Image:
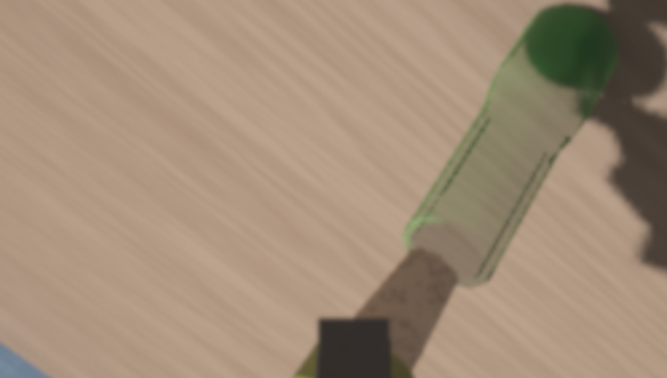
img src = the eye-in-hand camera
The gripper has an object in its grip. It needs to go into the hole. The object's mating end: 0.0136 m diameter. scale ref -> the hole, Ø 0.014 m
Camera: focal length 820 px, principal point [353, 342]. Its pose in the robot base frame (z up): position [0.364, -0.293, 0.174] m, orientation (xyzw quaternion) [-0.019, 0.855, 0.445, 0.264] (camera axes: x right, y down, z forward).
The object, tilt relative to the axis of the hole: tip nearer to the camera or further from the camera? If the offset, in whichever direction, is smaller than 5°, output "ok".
nearer

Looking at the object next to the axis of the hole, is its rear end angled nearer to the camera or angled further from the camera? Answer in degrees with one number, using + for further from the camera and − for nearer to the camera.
+8

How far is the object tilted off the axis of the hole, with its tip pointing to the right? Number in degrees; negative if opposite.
+2

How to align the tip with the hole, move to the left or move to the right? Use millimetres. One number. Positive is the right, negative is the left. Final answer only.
+0.9

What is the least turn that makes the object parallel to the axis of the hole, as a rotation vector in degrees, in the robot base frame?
[6, -6, 0]

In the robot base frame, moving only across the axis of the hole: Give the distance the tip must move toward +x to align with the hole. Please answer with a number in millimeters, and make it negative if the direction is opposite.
-0.6

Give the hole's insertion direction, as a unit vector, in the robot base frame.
[0.00, 0.00, -1.00]

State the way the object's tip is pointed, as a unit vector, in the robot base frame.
[-0.10, -0.11, -0.99]
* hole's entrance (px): [447, 253]
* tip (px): [433, 267]
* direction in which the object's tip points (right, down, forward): [0.53, -0.78, 0.33]
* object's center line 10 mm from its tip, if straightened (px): [408, 308]
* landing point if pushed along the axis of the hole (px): [444, 248]
